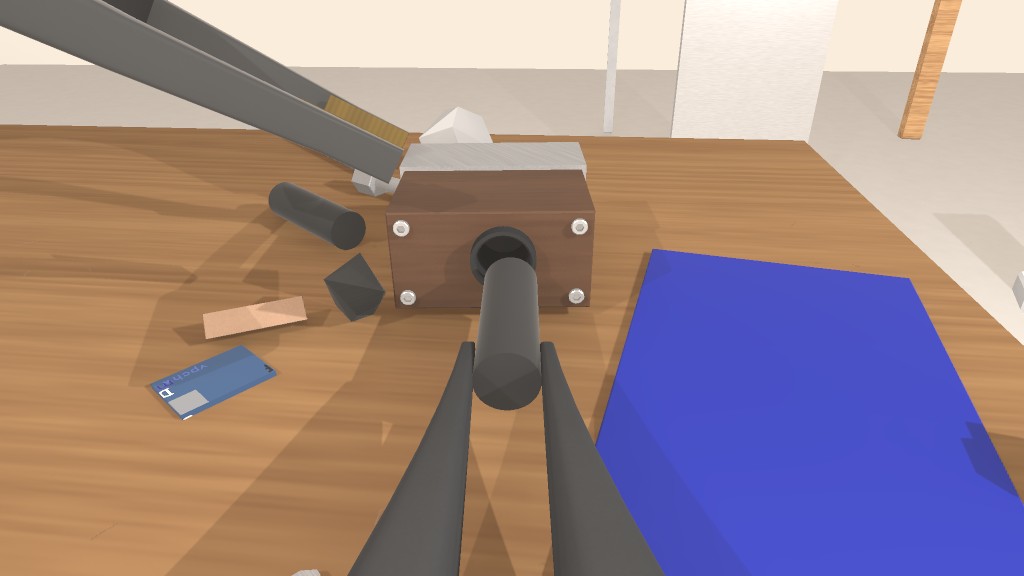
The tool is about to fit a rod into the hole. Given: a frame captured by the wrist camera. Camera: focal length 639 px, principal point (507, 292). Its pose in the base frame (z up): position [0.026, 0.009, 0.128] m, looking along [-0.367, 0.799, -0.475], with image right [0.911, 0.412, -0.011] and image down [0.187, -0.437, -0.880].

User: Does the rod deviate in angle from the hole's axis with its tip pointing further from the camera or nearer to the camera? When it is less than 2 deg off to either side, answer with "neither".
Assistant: neither
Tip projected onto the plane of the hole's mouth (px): (510, 276)
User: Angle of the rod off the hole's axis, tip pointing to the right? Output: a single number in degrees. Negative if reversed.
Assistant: +1
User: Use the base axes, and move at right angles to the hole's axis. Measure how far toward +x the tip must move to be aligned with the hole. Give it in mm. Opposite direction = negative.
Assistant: -2.4
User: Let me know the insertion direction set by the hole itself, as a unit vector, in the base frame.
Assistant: [-0.41, 0.91, 0.00]
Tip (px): (510, 281)
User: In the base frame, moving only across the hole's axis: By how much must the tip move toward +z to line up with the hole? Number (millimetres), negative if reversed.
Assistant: +5.5
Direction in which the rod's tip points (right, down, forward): [0.02, -0.45, 0.89]
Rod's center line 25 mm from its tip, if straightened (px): (510, 316)
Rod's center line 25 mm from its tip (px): (509, 315)
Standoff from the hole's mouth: 4.3 mm
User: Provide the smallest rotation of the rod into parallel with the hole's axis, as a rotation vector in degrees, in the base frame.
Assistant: [1, 1, 1]
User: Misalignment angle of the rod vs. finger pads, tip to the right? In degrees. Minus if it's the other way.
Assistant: +1
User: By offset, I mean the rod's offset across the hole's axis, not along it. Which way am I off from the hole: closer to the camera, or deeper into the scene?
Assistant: Deeper into the scene.
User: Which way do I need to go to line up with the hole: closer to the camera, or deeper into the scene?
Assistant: Closer to the camera.
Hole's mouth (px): (503, 262)
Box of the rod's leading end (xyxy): [484, 257, 536, 304]
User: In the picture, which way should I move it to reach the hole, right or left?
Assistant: left
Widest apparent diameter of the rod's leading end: 53 px
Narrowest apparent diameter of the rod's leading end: 47 px
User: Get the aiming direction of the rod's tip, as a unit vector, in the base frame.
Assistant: [-0.39, 0.92, -0.03]
